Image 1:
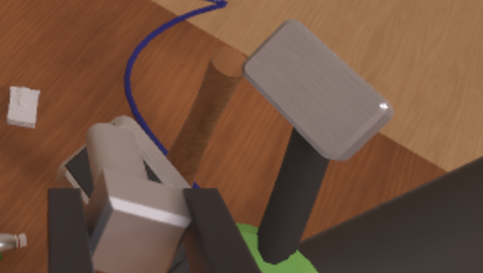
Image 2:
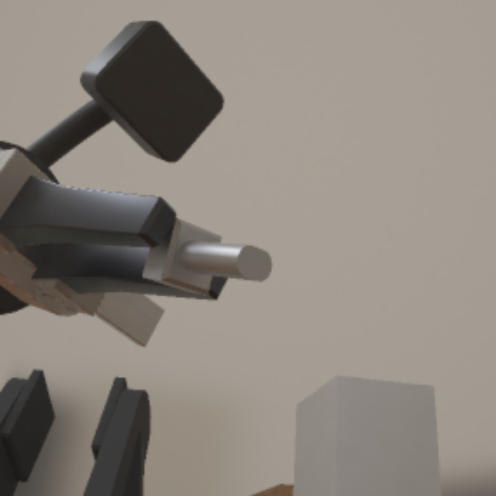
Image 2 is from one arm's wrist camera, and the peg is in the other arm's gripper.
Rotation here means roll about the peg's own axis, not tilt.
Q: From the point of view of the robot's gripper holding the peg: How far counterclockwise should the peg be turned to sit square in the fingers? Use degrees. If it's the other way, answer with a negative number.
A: 18
